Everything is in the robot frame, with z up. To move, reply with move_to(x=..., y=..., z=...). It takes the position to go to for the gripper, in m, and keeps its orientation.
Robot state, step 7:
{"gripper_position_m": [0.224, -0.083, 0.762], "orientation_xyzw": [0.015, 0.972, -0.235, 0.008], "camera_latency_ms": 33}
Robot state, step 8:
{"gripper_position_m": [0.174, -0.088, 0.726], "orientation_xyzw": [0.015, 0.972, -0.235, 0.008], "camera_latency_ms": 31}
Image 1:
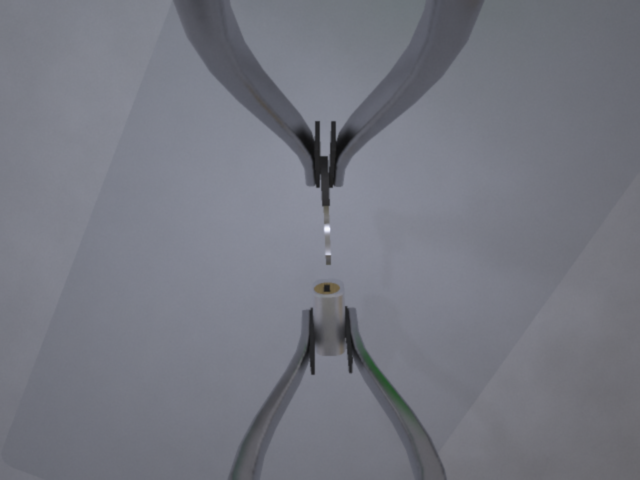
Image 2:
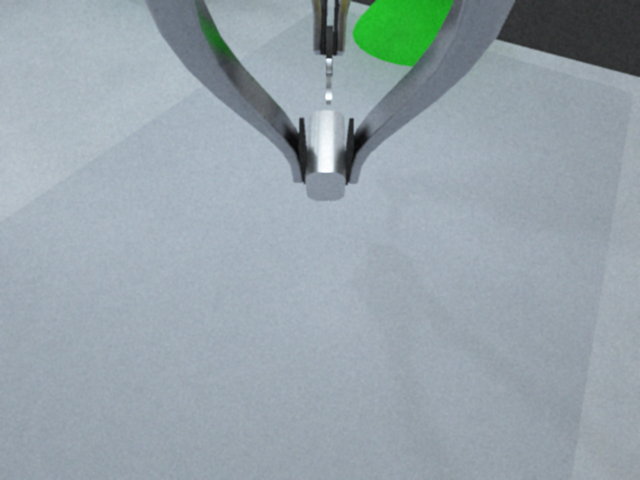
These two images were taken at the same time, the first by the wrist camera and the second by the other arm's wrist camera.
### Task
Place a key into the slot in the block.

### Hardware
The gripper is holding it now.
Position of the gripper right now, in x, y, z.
[0.174, -0.088, 0.726]
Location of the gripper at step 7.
[0.224, -0.083, 0.762]
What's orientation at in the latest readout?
[0.015, 0.972, -0.235, 0.008]
